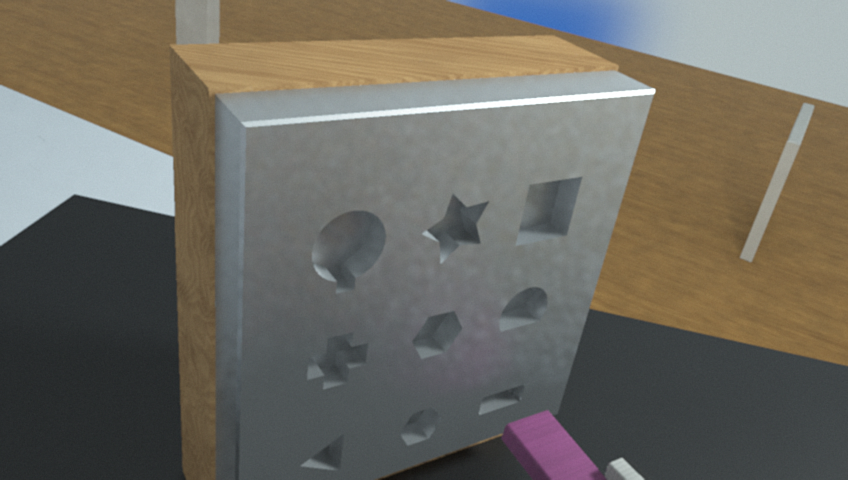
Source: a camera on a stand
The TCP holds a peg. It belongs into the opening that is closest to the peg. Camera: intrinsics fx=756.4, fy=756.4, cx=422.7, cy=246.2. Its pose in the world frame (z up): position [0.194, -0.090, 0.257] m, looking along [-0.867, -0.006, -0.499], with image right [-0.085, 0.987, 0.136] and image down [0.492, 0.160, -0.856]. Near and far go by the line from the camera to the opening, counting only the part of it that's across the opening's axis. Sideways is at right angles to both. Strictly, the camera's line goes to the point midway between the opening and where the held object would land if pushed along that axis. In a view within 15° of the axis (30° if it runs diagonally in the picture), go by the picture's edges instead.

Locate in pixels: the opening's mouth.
(502, 399)
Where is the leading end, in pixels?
(525, 424)
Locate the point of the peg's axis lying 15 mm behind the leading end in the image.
(547, 452)
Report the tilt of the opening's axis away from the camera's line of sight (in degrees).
57
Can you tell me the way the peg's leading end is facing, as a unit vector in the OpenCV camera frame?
[-0.49, -0.56, 0.67]
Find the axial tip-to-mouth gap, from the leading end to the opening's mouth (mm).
16.0
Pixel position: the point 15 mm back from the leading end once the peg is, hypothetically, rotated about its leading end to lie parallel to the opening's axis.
(548, 449)
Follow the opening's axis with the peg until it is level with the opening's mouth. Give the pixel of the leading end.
(502, 399)
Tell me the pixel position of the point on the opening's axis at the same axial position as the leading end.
(525, 424)
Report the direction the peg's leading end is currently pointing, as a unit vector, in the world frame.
[-0.81, -0.58, 0.08]
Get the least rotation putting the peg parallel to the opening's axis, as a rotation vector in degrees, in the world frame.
[3, -4, 1]
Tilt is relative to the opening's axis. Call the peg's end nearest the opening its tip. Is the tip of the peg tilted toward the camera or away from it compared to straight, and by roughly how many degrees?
Toward the camera, 3°
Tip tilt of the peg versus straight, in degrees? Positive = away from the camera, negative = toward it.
-3°
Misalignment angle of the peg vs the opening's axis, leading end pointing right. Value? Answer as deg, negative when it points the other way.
+3
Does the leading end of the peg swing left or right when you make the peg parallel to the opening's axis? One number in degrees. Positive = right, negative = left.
-3
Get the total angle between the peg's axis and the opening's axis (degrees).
5
